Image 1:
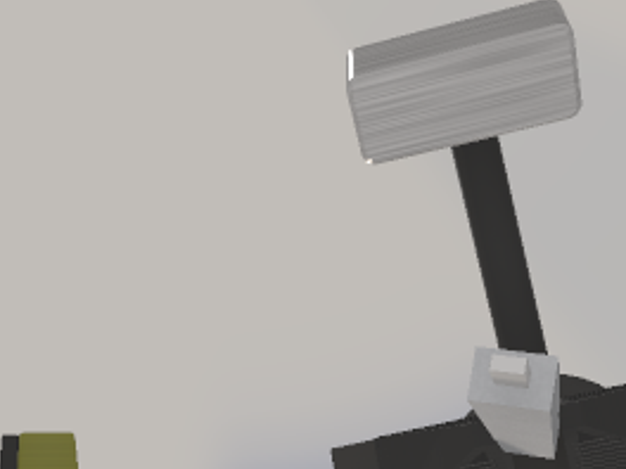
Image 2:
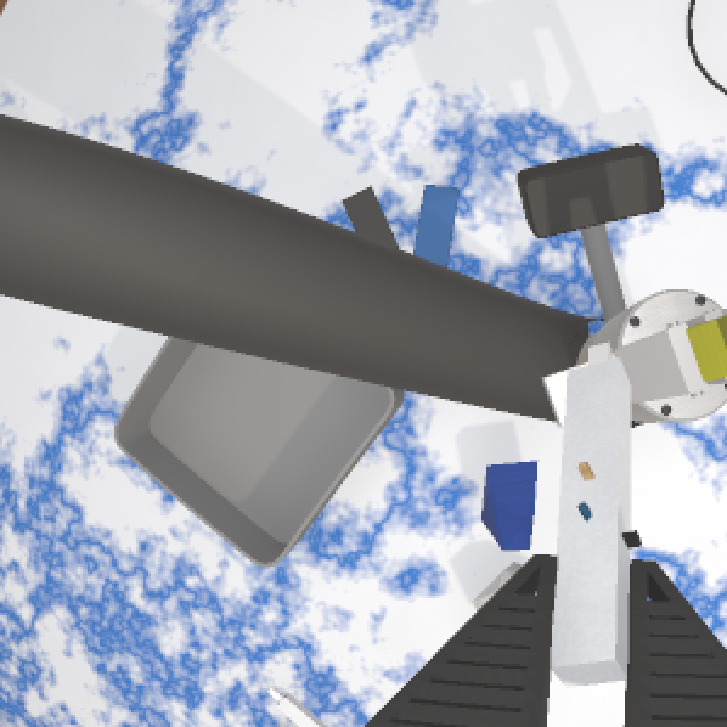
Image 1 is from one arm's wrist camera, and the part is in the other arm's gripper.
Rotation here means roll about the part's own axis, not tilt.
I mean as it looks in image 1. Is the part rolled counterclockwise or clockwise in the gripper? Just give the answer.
clockwise
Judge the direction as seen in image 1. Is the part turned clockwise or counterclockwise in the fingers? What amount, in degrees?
clockwise, 20.4°
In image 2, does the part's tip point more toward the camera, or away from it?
away
